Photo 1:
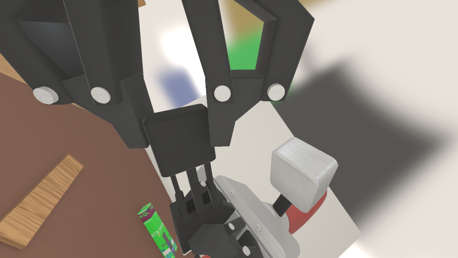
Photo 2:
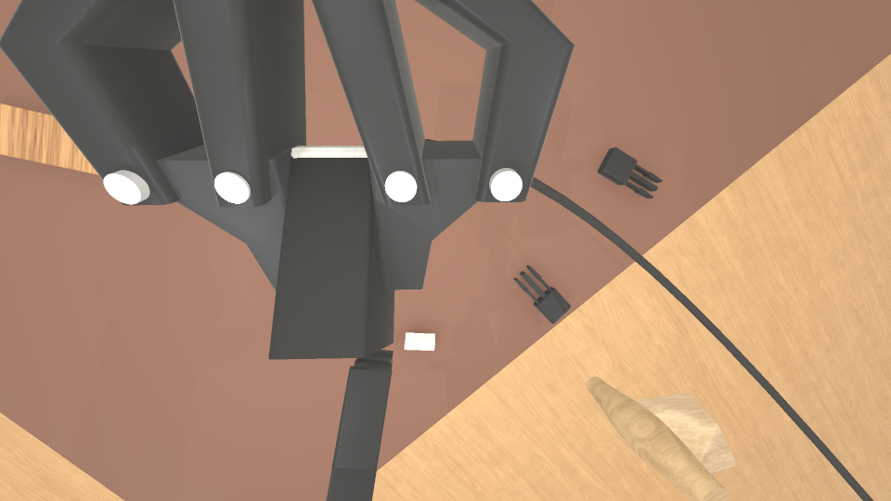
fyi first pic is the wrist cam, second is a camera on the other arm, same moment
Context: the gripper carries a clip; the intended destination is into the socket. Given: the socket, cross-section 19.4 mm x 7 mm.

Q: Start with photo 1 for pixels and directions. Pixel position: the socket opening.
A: [196, 202]
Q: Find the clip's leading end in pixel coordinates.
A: [200, 208]
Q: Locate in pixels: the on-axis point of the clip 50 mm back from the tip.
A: [178, 119]
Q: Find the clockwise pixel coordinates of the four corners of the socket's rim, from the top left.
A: [177, 206], [209, 189], [215, 198], [181, 217]
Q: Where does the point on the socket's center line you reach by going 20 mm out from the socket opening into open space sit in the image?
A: [195, 177]
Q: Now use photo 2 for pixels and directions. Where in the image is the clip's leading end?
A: [374, 358]
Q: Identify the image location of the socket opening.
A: [345, 349]
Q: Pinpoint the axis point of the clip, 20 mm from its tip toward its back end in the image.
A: [354, 479]
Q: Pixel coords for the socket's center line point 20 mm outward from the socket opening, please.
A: [338, 476]
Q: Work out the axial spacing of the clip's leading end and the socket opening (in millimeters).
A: 2 mm
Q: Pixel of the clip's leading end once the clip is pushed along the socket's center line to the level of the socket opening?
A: [375, 348]
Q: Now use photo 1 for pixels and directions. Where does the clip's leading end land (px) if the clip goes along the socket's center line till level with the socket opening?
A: [200, 210]
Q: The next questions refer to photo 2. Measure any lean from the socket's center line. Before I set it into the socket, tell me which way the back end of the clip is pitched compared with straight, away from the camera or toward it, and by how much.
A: Away from the camera by 6°
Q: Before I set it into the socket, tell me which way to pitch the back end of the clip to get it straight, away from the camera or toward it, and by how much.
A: Toward the camera by 6°
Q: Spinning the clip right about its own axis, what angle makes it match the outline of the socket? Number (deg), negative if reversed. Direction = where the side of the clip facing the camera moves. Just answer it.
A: -9
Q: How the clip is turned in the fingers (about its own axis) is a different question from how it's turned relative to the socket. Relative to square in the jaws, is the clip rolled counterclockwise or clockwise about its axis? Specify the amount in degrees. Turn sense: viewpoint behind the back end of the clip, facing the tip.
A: Counterclockwise, 25°
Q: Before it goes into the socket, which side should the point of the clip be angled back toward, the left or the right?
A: It should be angled back toward the left.
